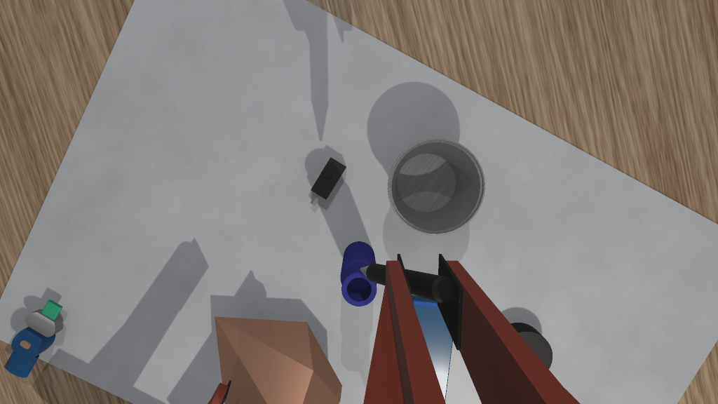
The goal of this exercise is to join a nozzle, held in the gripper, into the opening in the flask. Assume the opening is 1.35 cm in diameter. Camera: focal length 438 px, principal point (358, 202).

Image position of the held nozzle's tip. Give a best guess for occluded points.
(361, 269)
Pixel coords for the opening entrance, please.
(359, 289)
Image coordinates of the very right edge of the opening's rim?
(371, 289)
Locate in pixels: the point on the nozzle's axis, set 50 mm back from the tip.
(398, 278)
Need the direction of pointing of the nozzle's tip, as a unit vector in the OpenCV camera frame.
[-0.32, 0.07, 0.95]
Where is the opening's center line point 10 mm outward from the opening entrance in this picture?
(359, 295)
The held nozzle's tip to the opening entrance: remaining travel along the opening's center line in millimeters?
2.5 mm
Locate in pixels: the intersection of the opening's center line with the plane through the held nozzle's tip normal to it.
(359, 291)
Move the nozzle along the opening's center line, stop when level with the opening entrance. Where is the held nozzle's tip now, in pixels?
(361, 268)
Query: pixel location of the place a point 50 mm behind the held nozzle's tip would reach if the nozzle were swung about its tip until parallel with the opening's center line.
(362, 300)
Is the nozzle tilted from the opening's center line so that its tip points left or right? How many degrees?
Left, 19°
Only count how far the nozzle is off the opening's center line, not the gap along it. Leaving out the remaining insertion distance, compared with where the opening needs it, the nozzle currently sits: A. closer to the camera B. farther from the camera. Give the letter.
A
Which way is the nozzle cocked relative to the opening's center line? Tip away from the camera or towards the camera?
Away
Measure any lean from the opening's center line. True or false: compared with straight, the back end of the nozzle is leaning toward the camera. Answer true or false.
true
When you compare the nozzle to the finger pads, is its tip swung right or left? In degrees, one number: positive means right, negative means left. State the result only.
-18
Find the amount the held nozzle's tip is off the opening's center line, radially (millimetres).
12.1 mm
